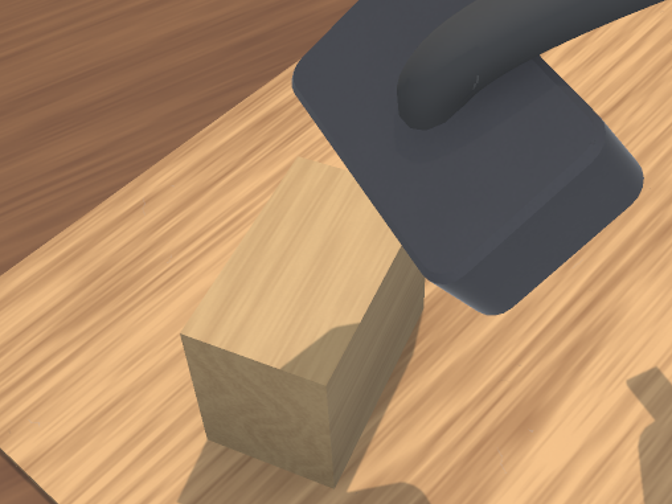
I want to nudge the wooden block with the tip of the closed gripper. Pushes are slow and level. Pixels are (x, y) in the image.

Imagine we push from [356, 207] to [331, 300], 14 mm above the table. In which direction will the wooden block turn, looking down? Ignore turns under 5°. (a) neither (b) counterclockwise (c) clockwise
a
